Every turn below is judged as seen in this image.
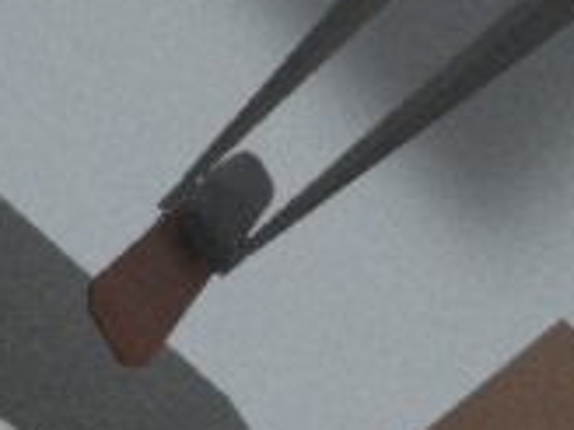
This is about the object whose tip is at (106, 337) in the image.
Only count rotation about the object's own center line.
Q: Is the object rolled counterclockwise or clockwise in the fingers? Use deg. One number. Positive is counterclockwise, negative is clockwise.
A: -12
